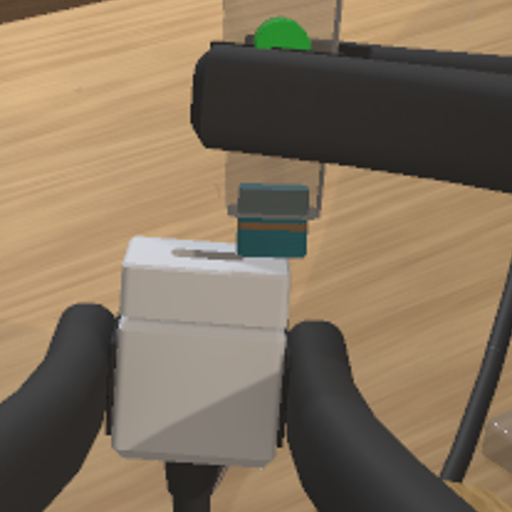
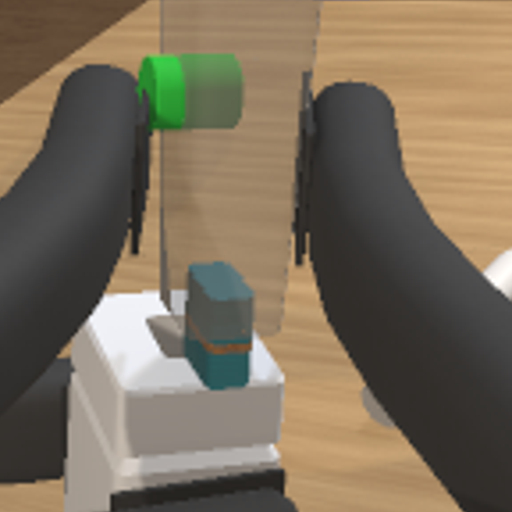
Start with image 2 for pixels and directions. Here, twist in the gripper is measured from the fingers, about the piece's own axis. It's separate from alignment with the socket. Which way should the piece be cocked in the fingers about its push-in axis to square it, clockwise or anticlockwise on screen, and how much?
clockwise, 18.2°
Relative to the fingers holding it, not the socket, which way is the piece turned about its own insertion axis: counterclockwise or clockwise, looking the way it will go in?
Counterclockwise
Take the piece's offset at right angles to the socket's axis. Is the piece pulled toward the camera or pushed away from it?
pulled
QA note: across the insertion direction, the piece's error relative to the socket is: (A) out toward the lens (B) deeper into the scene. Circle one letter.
A
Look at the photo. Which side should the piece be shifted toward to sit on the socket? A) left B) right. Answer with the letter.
A
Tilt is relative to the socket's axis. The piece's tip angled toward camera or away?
toward
